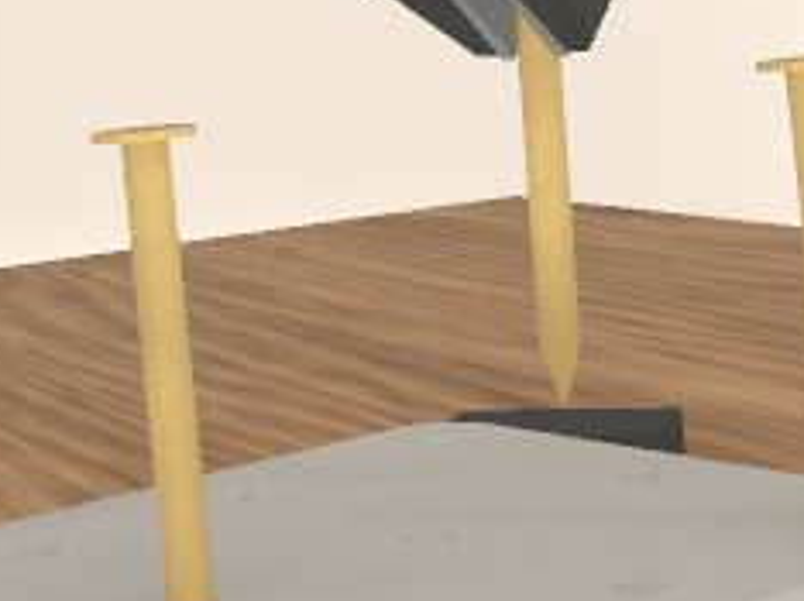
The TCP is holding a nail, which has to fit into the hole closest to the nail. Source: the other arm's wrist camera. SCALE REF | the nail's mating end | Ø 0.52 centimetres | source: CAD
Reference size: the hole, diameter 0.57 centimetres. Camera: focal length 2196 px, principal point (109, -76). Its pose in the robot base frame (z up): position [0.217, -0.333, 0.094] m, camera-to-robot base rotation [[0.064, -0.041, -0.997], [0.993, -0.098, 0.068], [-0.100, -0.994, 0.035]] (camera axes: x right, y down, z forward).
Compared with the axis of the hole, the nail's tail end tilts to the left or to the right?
right
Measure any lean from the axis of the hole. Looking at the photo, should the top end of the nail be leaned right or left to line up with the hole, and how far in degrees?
Left, 2°
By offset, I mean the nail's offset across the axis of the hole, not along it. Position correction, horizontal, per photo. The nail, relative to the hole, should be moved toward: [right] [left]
Right
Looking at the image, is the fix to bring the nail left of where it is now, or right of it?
The fix is to bring it right.
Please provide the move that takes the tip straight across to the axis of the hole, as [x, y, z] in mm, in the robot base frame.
[7.9, 6.2, 0.0]
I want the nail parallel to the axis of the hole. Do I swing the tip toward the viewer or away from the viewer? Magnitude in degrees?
9° toward
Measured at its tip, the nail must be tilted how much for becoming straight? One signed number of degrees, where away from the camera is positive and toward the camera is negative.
-9°
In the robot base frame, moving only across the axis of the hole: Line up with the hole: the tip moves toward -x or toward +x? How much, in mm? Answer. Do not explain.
8 mm +x
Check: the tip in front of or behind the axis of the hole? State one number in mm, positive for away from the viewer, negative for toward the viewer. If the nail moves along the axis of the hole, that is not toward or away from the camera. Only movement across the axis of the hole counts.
6
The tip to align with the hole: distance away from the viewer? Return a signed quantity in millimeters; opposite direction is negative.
-6
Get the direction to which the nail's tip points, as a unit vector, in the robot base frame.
[-0.17, 0.01, -0.99]
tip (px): (563, 402)
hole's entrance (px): (638, 479)
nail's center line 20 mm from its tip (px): (553, 249)
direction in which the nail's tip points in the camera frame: [0.10, 0.99, 0.13]
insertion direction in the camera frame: [0.10, 0.99, -0.03]
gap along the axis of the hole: 9 mm
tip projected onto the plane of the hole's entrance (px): (571, 471)
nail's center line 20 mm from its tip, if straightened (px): (547, 244)
